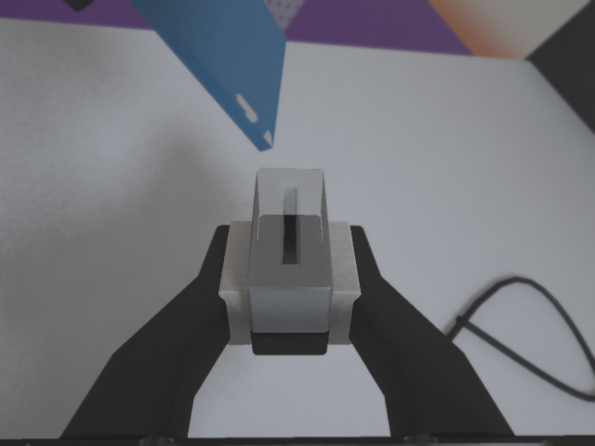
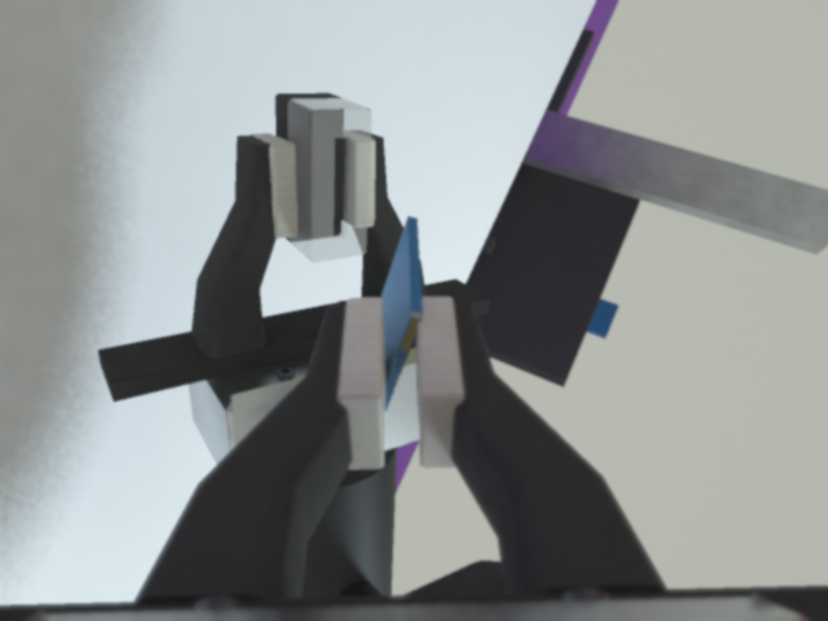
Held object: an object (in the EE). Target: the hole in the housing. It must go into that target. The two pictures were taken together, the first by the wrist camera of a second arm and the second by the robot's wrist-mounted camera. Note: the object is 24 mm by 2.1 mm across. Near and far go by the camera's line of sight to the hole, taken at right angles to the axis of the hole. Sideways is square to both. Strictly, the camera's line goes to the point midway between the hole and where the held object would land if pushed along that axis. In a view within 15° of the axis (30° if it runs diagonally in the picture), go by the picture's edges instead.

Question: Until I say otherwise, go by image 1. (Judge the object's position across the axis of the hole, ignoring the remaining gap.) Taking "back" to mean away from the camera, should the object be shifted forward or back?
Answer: back
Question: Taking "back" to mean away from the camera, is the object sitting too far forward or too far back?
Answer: too far forward
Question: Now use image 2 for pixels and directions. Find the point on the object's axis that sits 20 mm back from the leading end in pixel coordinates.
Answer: (397, 323)
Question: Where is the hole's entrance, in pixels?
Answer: (341, 188)
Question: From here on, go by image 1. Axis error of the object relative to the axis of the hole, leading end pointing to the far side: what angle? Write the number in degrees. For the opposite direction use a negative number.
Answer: 13.1
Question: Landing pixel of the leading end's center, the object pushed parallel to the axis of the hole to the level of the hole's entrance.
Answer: (278, 241)
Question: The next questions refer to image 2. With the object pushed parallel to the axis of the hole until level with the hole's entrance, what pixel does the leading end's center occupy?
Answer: (332, 215)
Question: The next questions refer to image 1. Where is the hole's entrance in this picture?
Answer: (290, 219)
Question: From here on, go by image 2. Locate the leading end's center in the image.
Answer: (397, 263)
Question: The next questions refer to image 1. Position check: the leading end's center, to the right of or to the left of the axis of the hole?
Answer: Left
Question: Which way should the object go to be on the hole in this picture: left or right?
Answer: right
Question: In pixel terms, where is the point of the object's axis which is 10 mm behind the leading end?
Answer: (238, 39)
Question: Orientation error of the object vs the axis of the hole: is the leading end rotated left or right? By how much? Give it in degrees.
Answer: 29.3° right
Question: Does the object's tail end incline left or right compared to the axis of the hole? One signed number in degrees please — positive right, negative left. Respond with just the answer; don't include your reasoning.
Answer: -29.3
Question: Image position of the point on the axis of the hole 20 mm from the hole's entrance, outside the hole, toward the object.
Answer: (290, 137)
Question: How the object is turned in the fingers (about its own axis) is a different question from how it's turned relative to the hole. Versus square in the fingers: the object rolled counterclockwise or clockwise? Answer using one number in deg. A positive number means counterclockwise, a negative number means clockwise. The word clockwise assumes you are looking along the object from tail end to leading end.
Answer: -16.1
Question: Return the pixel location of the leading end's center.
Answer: (275, 91)
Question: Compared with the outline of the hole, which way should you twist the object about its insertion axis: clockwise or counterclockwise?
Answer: Twist it counterclockwise.
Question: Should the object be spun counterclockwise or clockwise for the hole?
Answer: Counterclockwise
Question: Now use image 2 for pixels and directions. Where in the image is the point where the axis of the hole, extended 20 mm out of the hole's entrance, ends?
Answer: (380, 213)
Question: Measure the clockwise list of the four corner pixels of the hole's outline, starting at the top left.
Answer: (336, 138), (347, 137), (345, 234), (334, 236)
